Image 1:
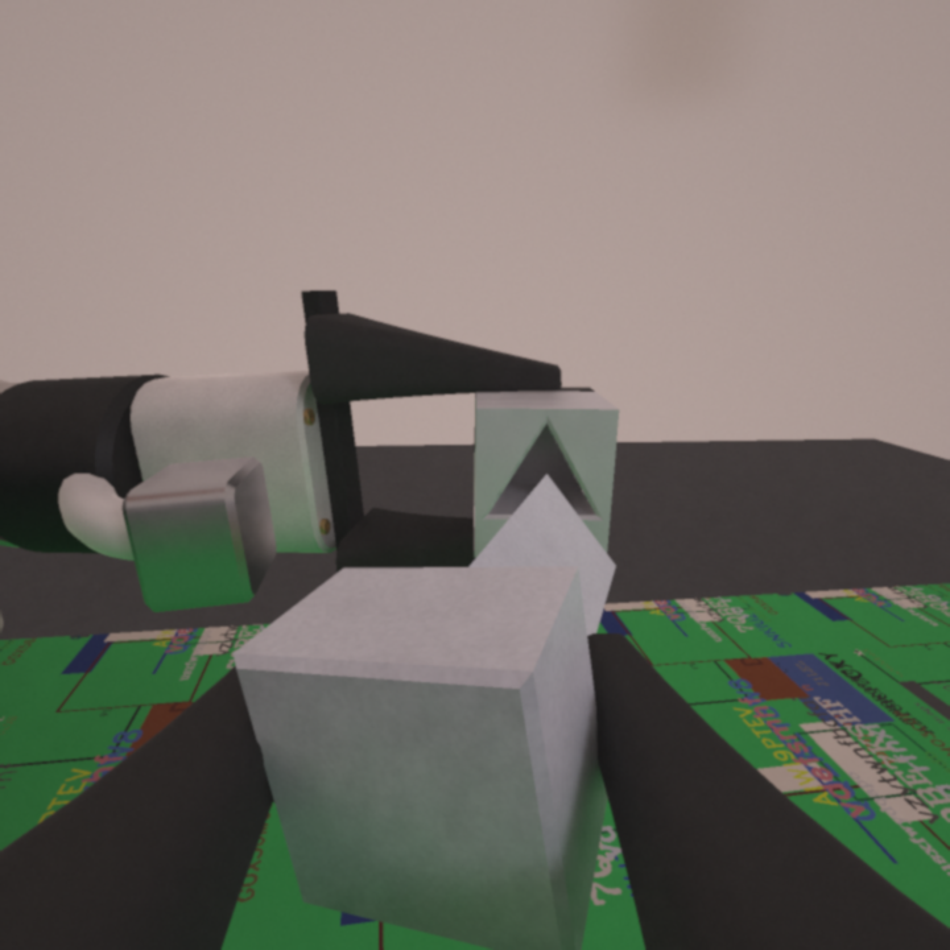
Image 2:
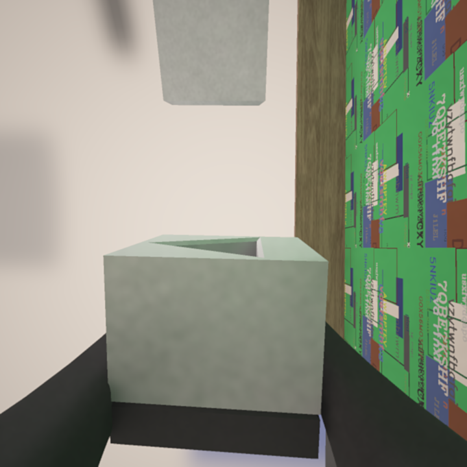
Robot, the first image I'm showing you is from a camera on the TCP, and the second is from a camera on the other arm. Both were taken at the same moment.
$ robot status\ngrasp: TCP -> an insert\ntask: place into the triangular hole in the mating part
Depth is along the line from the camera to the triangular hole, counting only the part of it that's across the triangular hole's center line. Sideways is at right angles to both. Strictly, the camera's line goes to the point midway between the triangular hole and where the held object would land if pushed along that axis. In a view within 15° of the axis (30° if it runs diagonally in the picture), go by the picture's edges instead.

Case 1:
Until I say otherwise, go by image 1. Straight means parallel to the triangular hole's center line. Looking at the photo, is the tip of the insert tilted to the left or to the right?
To the right.

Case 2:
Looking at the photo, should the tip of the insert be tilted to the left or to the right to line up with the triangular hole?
To the left.

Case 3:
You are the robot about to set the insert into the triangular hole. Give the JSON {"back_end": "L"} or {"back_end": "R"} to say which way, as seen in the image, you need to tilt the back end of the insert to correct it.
{"back_end": "R"}

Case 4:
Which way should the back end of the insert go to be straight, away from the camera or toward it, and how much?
Away from the camera, 8 degrees.

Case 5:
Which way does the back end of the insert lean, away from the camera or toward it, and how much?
Toward the camera, 8 degrees.

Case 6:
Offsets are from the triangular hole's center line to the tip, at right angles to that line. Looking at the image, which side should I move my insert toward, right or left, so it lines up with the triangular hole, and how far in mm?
Right, 1 mm

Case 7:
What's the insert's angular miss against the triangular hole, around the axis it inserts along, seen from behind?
10 degrees counterclockwise
